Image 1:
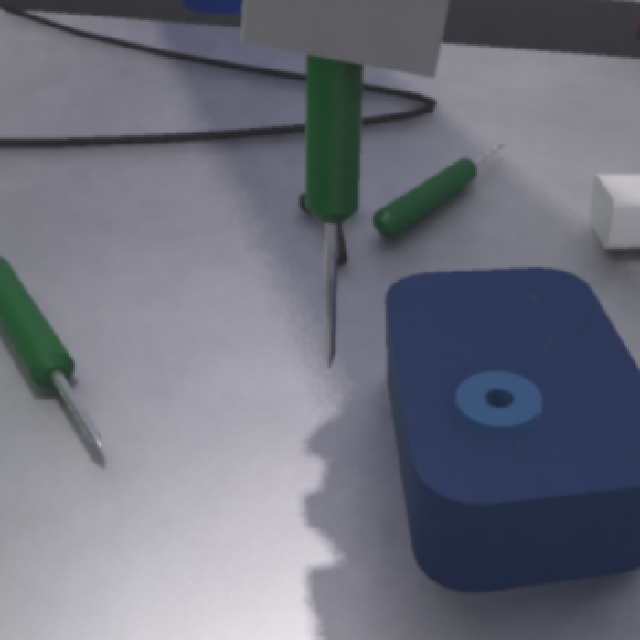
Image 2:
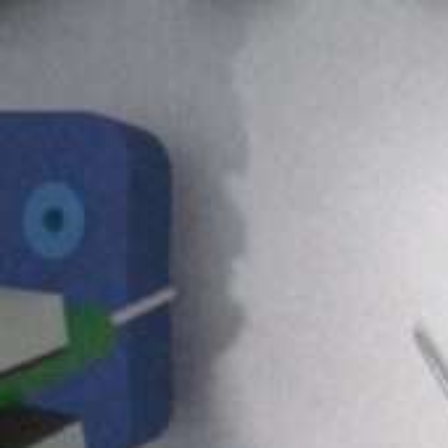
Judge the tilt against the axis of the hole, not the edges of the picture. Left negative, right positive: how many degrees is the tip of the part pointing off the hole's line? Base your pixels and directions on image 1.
-3°
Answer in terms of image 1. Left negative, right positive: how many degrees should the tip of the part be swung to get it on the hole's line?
3°
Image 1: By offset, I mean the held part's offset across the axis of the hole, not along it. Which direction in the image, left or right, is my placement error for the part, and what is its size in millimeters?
Left, 26.8 mm
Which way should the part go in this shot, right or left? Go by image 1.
It should go right.
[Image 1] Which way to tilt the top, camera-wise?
Toward the camera.
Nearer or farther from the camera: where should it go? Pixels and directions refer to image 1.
nearer
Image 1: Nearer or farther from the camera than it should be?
farther
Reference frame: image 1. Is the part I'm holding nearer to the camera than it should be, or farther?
It's farther than it should be.
